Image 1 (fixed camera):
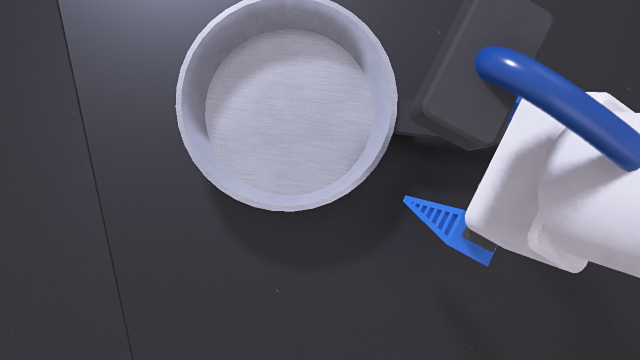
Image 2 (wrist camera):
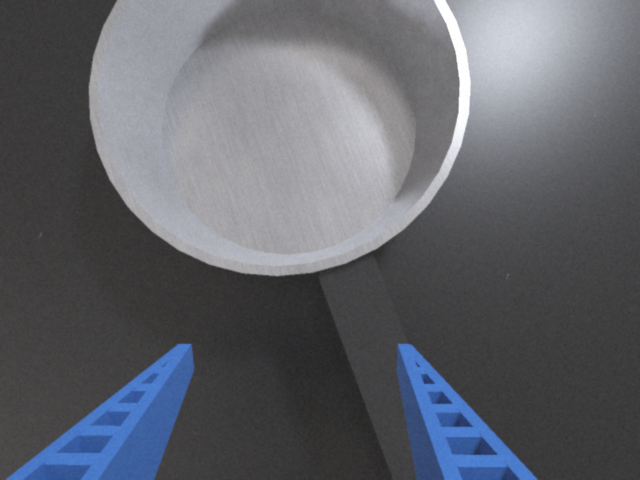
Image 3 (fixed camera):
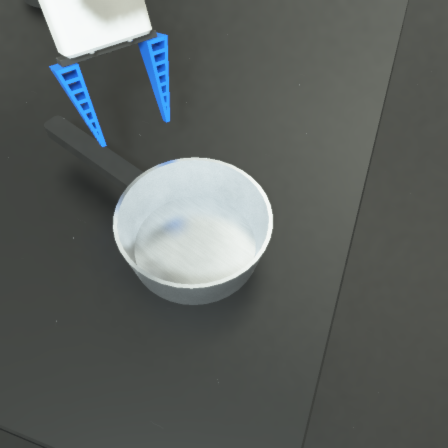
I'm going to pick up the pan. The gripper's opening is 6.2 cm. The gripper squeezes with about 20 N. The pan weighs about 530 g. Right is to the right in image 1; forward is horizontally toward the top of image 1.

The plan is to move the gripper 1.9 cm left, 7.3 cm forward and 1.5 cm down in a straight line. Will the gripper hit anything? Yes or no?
No
